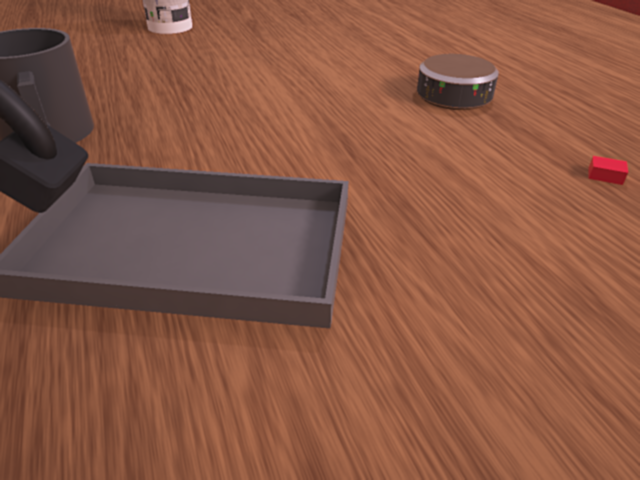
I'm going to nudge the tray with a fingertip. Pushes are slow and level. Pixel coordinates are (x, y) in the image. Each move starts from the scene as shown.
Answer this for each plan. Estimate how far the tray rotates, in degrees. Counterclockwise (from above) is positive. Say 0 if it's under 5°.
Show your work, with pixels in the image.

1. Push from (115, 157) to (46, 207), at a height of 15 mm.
Center of mass: (191, 238)
Looking along the push, its line passes 112 mm right of the center of mass.
Pushing on the right turns it counterclockwise.
Answer: 21

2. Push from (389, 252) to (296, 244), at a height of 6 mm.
Center of mass: (191, 238)
Looking along the push, its line passes 2 mm right of the center of mass.
That leaves almost no lever to turn it.
Answer: 0

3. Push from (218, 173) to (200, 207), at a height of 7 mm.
Center of mass: (191, 238)
Looking along the push, its line passes 4 mm right of the center of mass.
That leaves almost no lever to turn it.
Answer: 0

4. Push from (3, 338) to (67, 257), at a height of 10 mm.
Center of mass: (191, 238)
Looking along the push, its line passes 73 mm left of the center of mass.
Pushing on the left turns it clockwise.
Answer: -12

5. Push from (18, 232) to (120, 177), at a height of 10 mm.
Center of mass: (191, 238)
Looking along the push, its line passes 101 mm left of the center of mass.
Pushing on the left turns it clockwise.
Answer: -17

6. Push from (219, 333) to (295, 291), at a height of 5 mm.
Center of mass: (191, 238)
Looking along the push, its line passes 90 mm right of the center of mass.
Pushing on the right turns it counterclockwise.
Answer: 12
